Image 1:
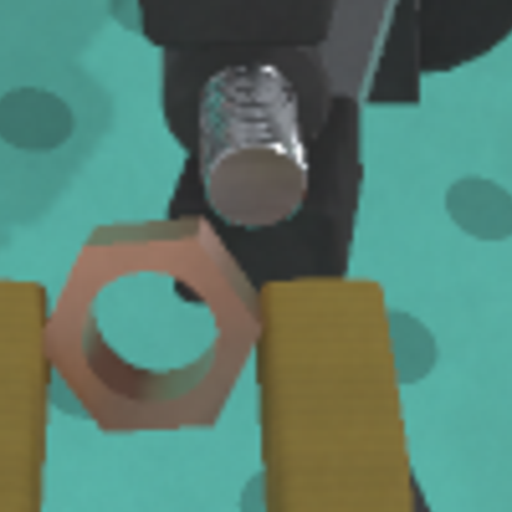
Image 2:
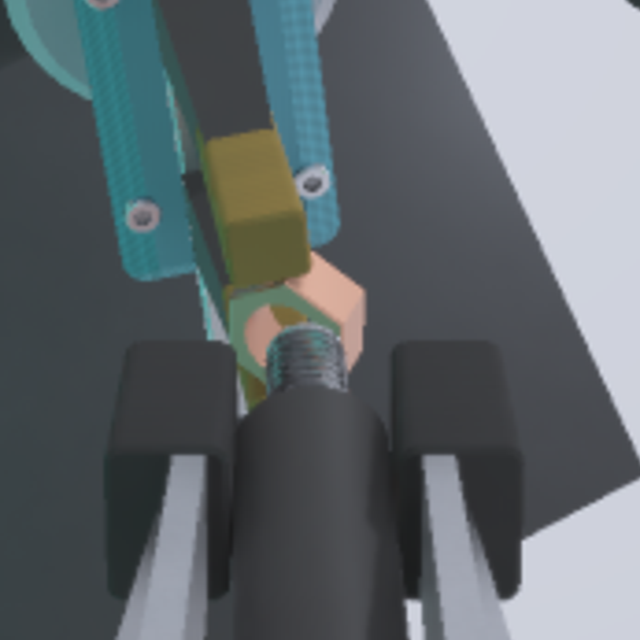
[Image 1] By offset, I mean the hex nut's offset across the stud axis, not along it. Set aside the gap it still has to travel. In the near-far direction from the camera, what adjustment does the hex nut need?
Move it nearer the camera.
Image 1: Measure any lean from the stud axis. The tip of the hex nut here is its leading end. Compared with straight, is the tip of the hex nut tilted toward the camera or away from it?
The tip is tilted 22.5° away from the camera.
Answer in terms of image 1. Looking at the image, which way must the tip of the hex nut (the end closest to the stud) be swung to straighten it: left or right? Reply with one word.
left
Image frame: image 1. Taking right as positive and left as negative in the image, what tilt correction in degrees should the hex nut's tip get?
-4.2°
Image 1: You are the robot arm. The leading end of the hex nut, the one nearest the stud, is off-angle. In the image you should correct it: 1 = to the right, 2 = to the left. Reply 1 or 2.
2
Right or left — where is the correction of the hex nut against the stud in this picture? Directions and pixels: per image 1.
Right
